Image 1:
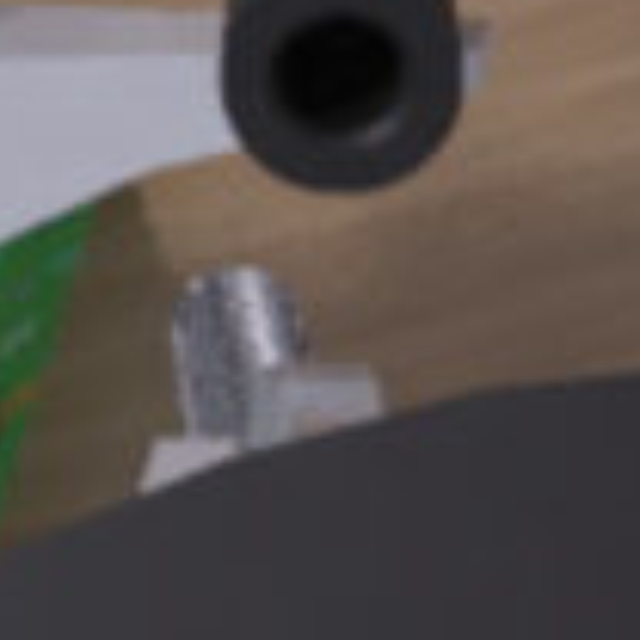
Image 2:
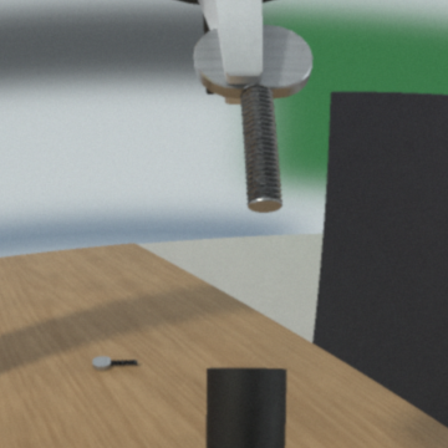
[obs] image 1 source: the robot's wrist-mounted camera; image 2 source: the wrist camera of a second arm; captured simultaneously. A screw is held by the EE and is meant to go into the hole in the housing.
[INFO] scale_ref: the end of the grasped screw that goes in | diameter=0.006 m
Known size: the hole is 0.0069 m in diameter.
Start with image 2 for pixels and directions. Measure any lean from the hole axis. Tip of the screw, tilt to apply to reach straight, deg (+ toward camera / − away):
-7°
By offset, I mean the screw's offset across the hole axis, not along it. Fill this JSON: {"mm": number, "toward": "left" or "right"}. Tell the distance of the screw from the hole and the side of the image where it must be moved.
{"mm": 3.4, "toward": "left"}
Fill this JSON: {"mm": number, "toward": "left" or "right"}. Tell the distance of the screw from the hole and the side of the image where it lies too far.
{"mm": 3.4, "toward": "right"}
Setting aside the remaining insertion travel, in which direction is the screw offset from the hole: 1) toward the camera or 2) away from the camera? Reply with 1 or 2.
1
